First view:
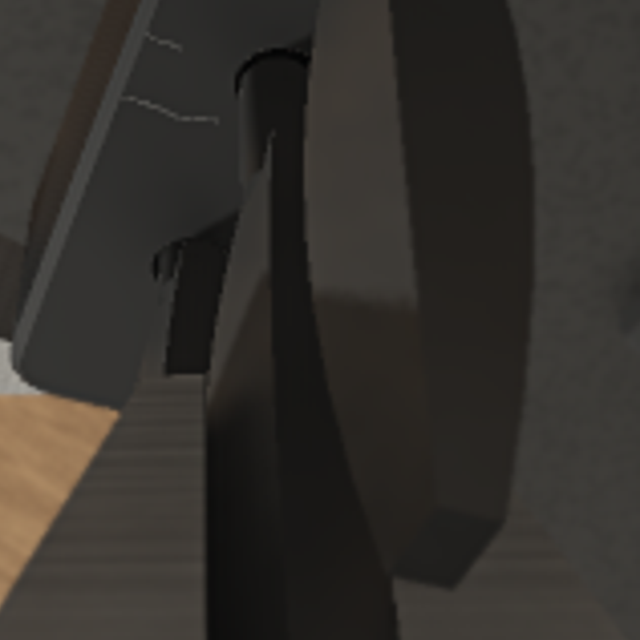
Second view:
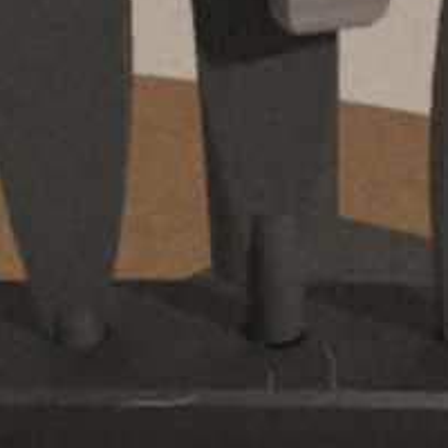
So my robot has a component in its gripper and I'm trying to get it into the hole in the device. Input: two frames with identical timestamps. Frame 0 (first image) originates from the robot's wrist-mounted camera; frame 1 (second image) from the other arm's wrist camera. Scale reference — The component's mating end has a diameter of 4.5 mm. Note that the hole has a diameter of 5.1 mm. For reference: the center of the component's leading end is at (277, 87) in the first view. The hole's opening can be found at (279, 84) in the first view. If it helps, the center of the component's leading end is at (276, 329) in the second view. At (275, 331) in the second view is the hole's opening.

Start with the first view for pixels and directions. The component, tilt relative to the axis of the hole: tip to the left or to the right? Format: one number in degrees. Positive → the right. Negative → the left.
-2
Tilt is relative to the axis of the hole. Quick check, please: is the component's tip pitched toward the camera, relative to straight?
No
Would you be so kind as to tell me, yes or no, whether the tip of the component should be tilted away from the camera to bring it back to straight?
No
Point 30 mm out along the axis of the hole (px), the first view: (280, 464)
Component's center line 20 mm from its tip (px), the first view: (289, 301)
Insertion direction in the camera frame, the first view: [0.00, -0.80, 0.60]
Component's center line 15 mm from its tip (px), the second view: (269, 157)
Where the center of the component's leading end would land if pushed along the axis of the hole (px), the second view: (275, 332)
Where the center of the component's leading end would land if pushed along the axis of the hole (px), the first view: (277, 84)
